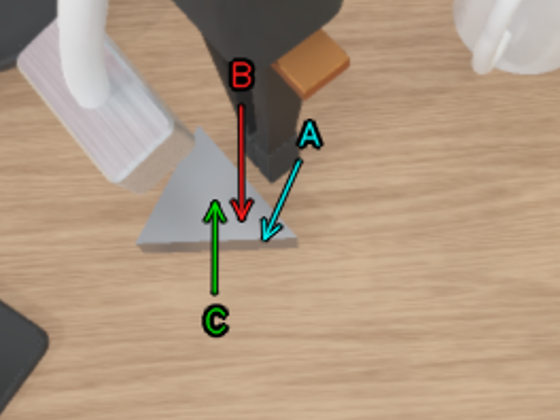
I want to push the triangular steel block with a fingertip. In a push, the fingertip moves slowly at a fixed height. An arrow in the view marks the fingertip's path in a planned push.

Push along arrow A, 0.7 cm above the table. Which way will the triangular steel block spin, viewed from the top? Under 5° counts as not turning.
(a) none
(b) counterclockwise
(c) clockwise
c
